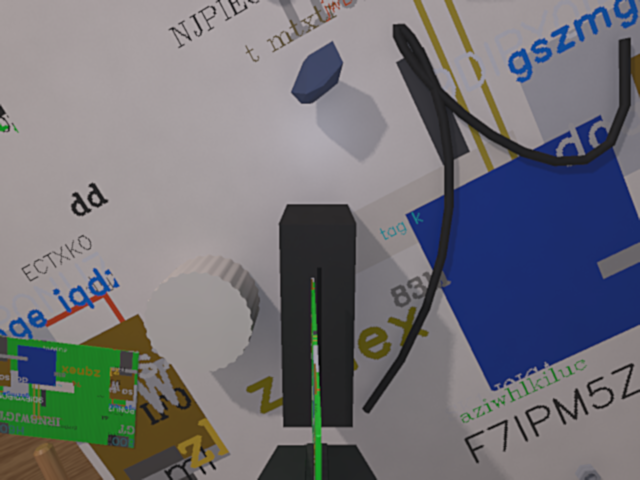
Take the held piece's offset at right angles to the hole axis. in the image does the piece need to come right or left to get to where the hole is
right
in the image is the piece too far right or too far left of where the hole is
too far left
